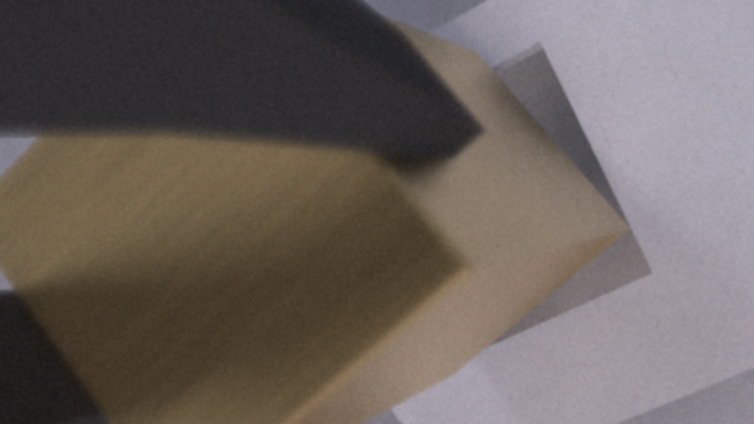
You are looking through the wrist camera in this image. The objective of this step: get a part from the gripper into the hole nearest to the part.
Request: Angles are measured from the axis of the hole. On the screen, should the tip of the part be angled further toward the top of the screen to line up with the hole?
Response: No
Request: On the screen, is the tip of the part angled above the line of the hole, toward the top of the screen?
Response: Yes
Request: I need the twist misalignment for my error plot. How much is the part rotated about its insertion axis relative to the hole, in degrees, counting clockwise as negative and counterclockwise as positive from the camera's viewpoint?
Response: 15°
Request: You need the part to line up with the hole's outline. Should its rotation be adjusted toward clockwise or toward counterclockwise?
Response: It should be adjusted toward clockwise.
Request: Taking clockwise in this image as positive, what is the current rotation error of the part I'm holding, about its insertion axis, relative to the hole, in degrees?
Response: -15°
